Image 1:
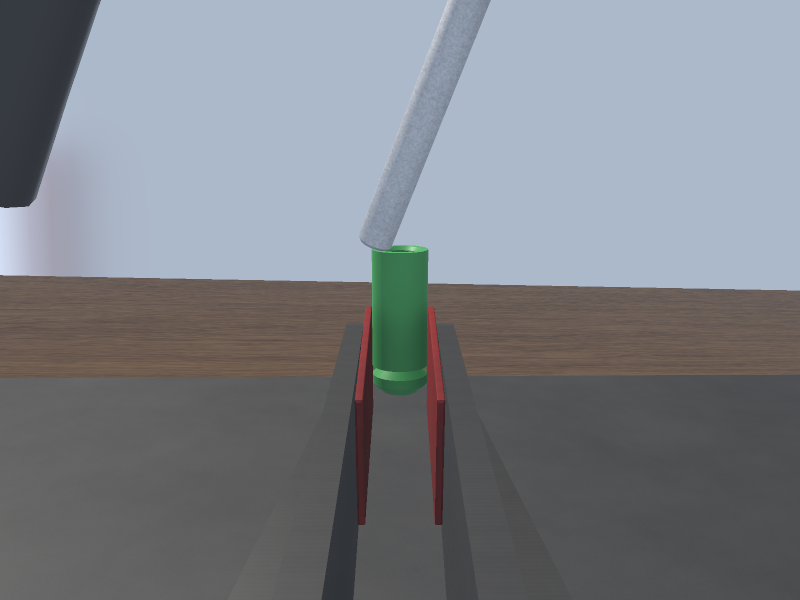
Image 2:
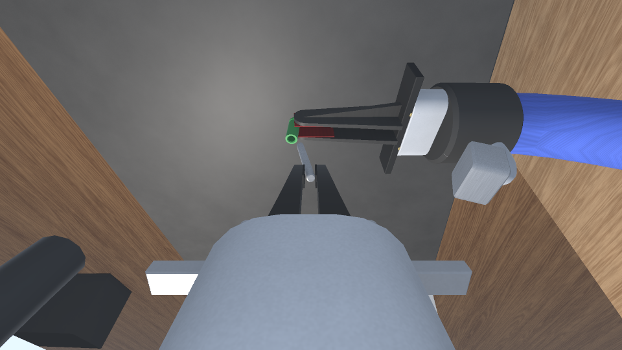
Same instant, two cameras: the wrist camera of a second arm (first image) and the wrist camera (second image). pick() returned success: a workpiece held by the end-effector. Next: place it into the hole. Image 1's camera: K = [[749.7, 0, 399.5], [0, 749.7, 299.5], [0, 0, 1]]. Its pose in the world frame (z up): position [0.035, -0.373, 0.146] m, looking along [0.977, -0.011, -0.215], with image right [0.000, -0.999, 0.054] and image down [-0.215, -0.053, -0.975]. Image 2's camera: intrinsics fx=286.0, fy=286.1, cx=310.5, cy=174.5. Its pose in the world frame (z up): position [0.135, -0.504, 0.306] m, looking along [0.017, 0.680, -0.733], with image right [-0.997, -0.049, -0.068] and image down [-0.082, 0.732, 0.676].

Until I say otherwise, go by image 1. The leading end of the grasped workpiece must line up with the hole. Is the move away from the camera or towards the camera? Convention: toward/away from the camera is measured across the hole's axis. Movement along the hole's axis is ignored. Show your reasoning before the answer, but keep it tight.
Image 1: tip at x=373, y=244, hole at x=399, y=248
Image 2: tip at x=300, y=145, hole at x=291, y=139
Let g be the gap along the axis, d the offset away from image 1's camera, and s the offset to the right in image 1
s ≈ -4.1 mm
In image 1 it looks 0.7 mm out along the axis: 0.99 g + 0.14 d = 0.7
In image 2 it looks 7.5 mm across the axis (right is positive): -0.98 d - 0.17 s = 7.5
Solving: g = 1.7 mm, d = -6.9 mm
Answer: away

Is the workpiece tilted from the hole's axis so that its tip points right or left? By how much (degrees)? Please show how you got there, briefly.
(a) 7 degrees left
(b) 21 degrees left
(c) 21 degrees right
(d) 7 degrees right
Tip at x=373, y=244
30 mm back along its center line: x=448, y=53
If it were straight, that would be at x=372, y=38
The difference has a component of 75.1 px right
At about 7.07 px/mm, that's 75.1 / 7.07 = 10.6 mm
Its tail end leans asin(10.6 / 30) = 21° that way, so its tip points left
Answer: b

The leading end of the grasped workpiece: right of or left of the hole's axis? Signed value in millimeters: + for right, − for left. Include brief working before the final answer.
Tip at x=373, y=244, hole at x=399, y=248
Gap along the axis ≈ 1.7 mm
Pushed straight in, it lands at x=373, y=255
Its miss has a component of 26.1 px left
Scale that way ≈ 6.31 px/mm
Offset = 26.1 / 6.31 = 4.1 mm
Answer: -4.1

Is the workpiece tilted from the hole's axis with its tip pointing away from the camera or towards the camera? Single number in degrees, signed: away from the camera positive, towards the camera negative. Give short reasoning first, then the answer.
If it were straight, the workpiece would be seen about 82° from end-on
It's seen about 70° from end-on
Its tail end leans 82 - 70 = 12° towards the camera, so its tip points away from the camera
Answer: +12
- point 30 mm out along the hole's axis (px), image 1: x=399, y=56
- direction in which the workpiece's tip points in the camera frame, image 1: [-0.36, 0.85, 0.39]
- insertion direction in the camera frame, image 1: [0.00, 0.98, 0.21]
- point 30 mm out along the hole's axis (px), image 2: x=285, y=166
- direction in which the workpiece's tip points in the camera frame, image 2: [-0.15, -0.42, 0.90]
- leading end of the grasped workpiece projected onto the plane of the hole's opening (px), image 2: x=300, y=144

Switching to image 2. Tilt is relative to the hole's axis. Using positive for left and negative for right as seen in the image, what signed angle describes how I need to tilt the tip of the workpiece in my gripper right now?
-9°

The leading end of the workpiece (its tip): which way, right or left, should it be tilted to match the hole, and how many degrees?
Right, 9°

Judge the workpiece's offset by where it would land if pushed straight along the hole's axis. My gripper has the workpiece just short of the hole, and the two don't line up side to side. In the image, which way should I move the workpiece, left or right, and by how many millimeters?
Left, 7.4 mm
